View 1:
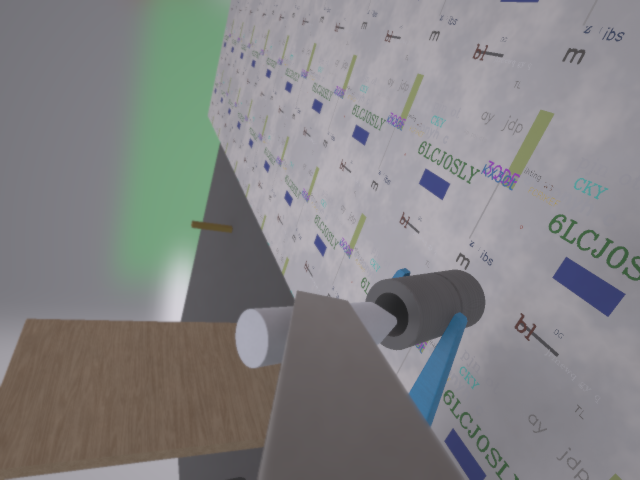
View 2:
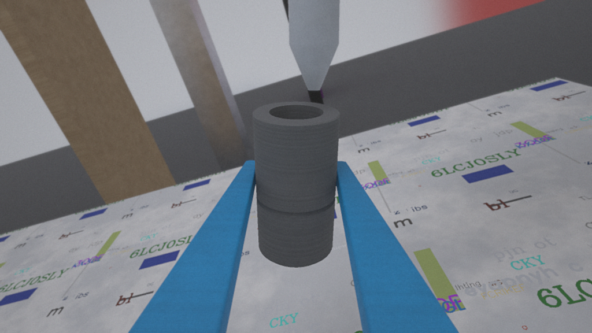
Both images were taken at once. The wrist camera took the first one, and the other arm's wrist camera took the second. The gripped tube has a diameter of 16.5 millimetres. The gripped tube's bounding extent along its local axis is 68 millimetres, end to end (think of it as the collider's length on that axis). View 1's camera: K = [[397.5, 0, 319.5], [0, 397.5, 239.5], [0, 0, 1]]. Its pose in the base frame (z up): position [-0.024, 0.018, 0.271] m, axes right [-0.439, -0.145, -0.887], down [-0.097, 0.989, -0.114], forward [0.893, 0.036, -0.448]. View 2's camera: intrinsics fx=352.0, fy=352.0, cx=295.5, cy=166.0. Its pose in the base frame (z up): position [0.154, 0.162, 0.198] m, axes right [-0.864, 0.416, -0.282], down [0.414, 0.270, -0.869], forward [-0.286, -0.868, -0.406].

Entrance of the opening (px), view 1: (390, 314)
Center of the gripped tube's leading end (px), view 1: (392, 321)
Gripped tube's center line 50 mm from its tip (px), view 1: (298, 332)
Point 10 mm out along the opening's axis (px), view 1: (374, 318)
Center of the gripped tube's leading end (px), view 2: (313, 89)
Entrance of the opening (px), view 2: (296, 111)
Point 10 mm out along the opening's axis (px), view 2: (296, 82)
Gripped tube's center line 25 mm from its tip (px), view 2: (313, 11)
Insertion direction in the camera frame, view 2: [-0.01, 0.91, 0.41]
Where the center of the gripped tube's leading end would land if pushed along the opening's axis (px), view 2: (313, 109)
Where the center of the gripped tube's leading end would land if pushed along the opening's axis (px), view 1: (403, 318)
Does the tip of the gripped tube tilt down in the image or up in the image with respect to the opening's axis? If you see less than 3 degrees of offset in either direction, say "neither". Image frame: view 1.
Down
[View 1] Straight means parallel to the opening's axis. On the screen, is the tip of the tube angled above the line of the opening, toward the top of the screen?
No
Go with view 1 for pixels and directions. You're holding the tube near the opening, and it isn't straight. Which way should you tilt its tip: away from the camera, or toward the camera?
toward
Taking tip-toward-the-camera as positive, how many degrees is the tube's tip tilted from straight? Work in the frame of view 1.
-3 degrees
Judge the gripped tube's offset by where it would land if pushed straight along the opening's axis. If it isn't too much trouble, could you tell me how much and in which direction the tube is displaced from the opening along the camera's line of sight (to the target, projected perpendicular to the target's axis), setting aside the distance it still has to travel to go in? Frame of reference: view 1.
6 mm toward the camera
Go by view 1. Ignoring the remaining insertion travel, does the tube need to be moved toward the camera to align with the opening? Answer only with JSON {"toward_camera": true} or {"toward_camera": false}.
{"toward_camera": false}
